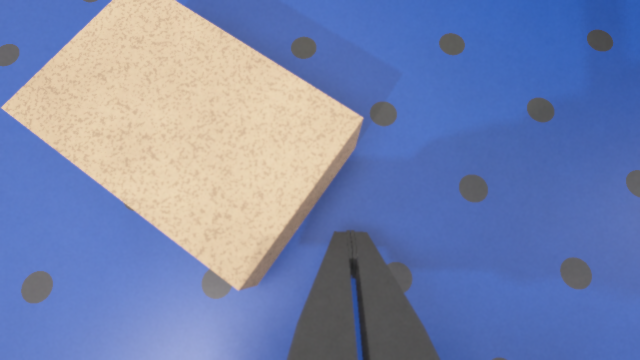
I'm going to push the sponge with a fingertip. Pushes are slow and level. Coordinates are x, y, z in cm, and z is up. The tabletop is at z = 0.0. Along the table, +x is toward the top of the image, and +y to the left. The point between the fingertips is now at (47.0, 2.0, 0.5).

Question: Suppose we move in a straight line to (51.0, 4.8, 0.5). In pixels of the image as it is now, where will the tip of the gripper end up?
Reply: (275, 137)

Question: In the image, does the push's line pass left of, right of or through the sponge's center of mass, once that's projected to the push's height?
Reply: Right of it

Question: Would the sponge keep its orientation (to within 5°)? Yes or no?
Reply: No

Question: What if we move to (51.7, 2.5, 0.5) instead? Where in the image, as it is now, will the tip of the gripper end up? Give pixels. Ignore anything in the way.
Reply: (333, 120)

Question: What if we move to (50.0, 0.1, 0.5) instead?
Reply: (395, 160)

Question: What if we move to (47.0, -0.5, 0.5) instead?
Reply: (416, 240)

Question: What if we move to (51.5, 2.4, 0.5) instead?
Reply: (335, 123)
